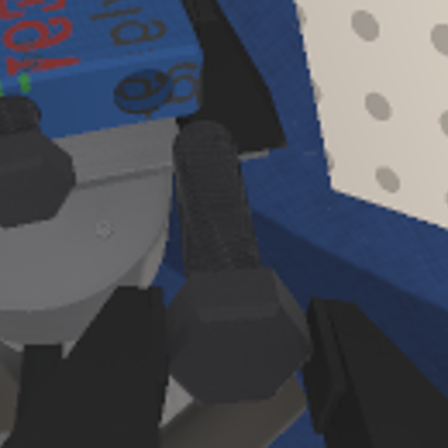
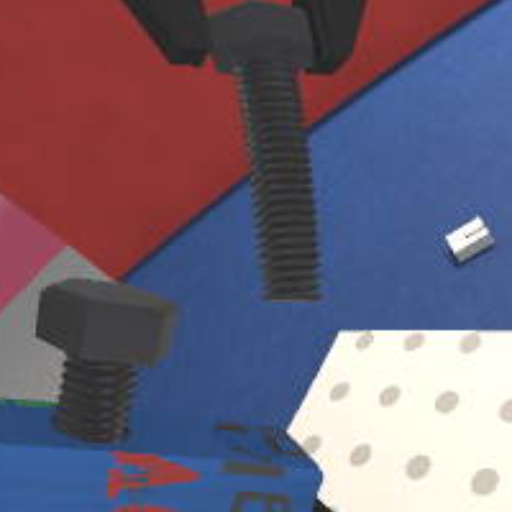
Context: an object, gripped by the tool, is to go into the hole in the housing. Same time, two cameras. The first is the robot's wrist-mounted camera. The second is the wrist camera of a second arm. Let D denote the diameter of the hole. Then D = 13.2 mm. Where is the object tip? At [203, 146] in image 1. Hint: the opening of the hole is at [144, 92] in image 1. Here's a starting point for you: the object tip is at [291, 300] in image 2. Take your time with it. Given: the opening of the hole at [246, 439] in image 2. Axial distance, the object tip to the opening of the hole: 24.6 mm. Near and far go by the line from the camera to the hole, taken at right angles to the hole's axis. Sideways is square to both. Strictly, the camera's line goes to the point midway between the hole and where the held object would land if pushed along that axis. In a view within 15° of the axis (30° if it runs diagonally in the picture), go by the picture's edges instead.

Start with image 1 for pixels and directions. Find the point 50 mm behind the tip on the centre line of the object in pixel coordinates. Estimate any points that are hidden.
[233, 337]
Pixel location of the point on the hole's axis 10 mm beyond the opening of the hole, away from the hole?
[154, 125]
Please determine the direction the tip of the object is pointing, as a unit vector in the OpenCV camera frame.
[-0.04, -0.73, 0.69]
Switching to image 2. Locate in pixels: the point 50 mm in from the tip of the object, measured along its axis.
[260, 42]
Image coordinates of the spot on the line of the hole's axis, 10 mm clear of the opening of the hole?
[261, 387]
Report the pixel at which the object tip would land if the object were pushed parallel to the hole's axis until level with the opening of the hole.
[258, 424]
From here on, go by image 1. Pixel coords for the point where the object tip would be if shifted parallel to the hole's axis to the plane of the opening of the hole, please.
[172, 61]
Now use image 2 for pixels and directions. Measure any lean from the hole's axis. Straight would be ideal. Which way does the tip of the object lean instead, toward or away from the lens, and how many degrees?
Toward the lens, 9°
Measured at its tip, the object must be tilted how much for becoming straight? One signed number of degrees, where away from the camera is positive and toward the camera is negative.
+9°
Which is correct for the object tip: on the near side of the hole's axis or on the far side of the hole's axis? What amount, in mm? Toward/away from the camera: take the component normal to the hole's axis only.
Far side, 9.7 mm
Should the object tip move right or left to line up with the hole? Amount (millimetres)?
Left, 1.3 mm
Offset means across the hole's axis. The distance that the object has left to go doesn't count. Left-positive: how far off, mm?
-1.3 mm
